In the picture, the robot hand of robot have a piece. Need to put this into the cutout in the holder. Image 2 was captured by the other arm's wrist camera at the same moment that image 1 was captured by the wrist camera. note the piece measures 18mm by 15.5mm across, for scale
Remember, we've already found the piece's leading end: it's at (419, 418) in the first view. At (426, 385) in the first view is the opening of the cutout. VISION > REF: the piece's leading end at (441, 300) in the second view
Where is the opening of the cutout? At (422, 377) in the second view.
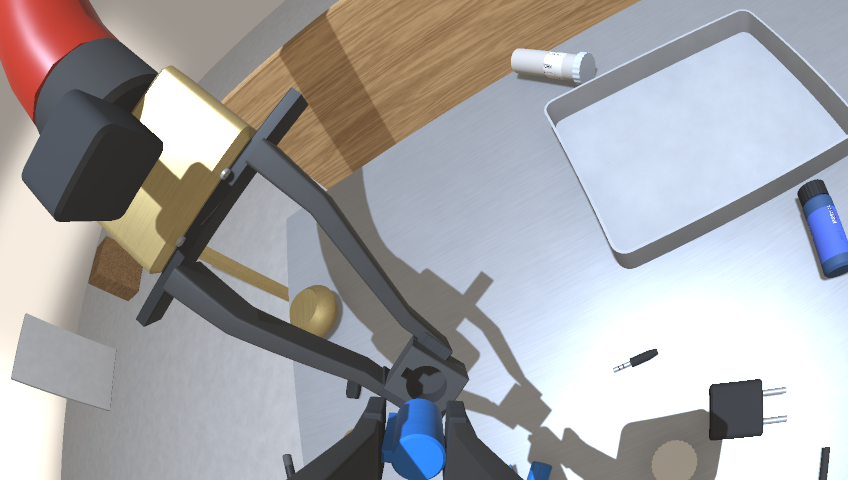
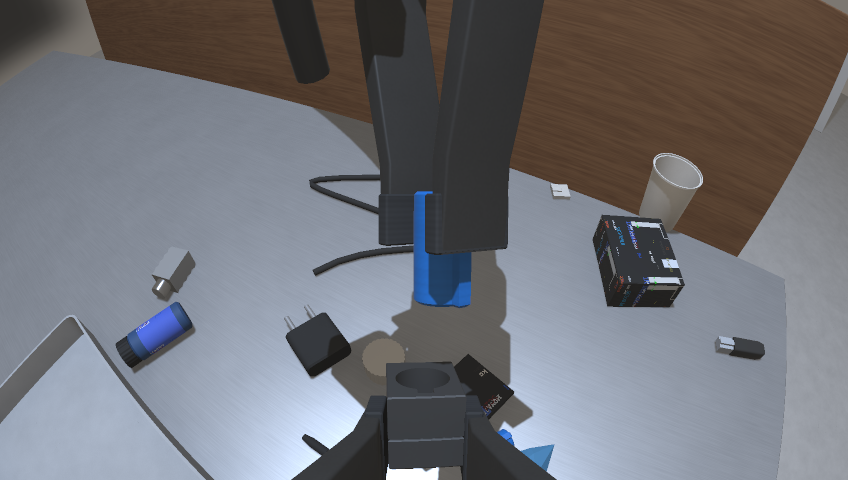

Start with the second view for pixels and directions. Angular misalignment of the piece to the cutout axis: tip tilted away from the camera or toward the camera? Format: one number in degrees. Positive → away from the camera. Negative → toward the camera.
0
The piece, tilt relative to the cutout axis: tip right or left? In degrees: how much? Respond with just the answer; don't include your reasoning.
0 degrees
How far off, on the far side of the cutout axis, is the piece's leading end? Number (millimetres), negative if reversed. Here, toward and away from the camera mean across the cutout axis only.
1
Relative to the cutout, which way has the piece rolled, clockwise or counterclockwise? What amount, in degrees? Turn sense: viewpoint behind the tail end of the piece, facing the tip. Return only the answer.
29 degrees counterclockwise
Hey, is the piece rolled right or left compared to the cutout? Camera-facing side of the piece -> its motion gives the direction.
Right
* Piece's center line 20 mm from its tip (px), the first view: (418, 443)
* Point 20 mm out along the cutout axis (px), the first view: (426, 403)
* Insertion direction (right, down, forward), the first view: [0.00, 0.00, 1.00]
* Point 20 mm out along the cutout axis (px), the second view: (423, 312)
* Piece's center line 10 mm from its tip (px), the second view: (441, 265)
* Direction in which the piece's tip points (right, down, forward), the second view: [0.00, 1.00, 0.10]
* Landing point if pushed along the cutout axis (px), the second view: (439, 377)
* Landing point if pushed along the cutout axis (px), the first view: (420, 395)
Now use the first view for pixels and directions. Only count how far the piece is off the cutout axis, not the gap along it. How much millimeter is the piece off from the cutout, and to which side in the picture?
2 mm to the left
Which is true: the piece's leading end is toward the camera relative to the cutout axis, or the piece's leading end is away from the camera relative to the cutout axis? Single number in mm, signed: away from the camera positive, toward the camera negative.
4
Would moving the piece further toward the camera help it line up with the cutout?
Yes
